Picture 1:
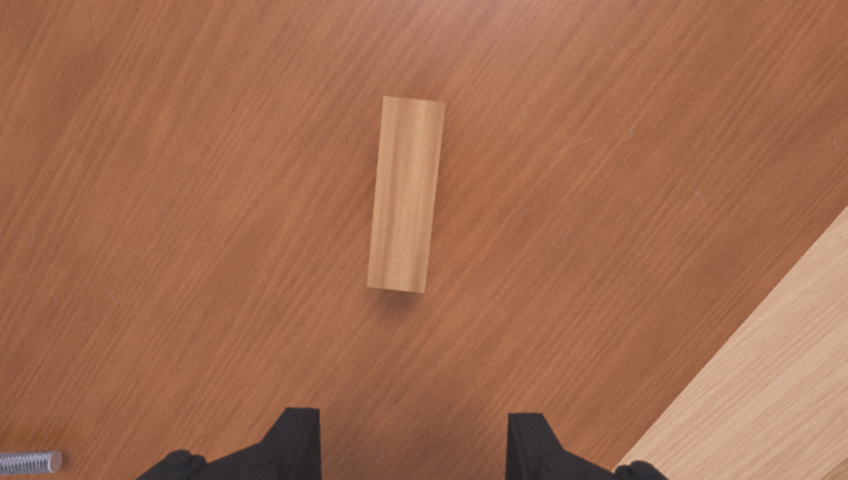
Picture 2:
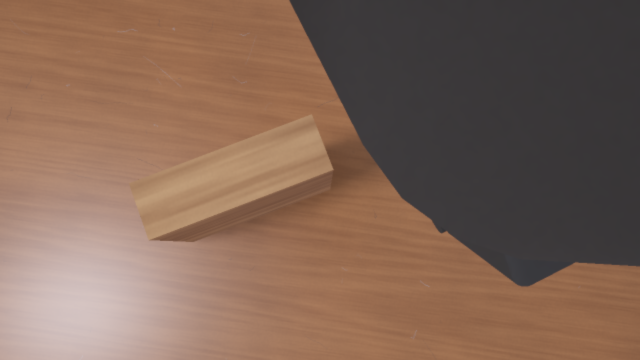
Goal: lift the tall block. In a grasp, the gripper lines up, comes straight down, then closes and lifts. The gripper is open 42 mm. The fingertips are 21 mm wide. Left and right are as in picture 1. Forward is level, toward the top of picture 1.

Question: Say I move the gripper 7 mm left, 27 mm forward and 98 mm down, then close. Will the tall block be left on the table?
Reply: No

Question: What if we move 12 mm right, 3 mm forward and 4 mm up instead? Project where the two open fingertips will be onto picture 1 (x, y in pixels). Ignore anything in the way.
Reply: (370, 449) and (562, 454)

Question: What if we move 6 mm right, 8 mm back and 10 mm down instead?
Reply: (353, 454) and (524, 458)

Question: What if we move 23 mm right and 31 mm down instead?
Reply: (426, 388) and (578, 391)

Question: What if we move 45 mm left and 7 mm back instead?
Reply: (129, 473) and (310, 478)
